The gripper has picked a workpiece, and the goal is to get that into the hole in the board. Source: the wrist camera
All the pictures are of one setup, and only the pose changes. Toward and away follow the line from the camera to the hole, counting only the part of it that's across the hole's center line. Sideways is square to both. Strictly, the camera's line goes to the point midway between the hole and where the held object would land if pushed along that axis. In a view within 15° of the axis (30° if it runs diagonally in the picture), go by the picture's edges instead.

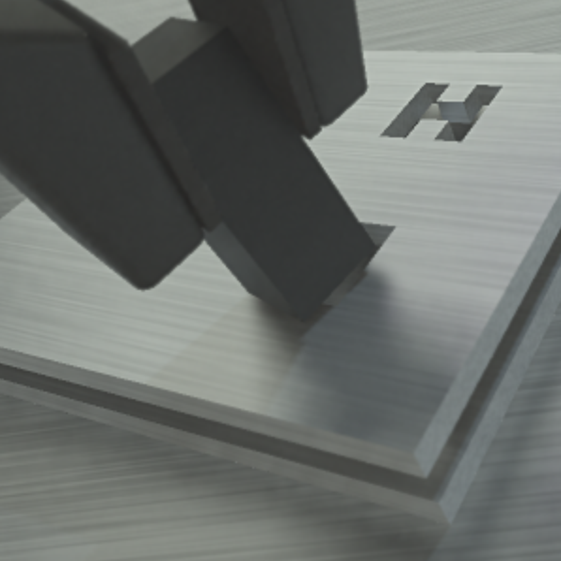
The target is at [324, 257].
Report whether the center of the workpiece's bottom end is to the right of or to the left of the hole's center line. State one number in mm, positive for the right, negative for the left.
-1.6

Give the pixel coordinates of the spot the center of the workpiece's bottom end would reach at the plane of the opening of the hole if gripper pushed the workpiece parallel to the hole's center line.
[315, 276]

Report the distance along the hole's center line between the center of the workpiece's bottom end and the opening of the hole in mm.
1.1 mm

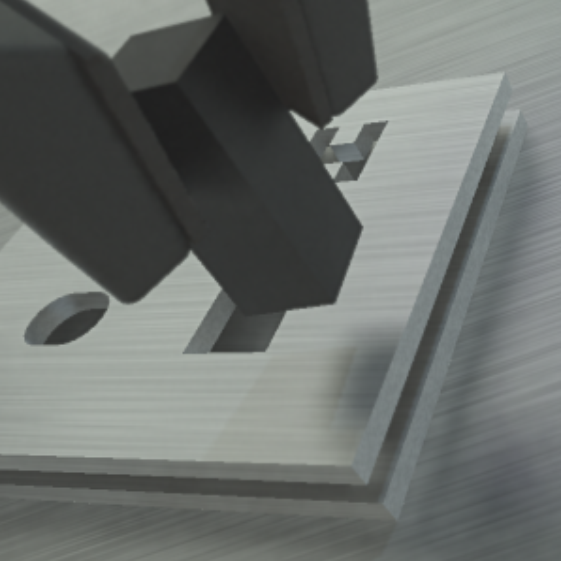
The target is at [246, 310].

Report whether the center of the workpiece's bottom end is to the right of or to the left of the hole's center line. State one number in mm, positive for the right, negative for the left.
7.3

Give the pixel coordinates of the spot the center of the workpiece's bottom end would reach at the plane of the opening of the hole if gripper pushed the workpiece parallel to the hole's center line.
[343, 322]

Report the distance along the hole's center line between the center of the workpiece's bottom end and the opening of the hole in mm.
8.7 mm
